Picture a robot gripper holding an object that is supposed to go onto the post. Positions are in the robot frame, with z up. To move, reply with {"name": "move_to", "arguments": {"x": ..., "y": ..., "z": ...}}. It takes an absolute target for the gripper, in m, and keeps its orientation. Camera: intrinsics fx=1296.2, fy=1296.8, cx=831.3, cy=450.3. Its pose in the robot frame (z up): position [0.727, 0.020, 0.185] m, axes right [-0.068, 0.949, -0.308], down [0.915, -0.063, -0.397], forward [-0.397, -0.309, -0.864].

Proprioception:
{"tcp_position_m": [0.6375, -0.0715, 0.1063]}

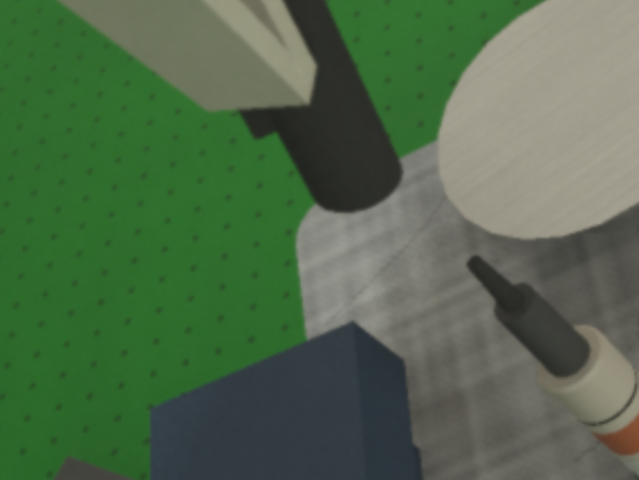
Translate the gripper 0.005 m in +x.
{"name": "move_to", "arguments": {"x": 0.6425, "y": -0.0715, "z": 0.1063}}
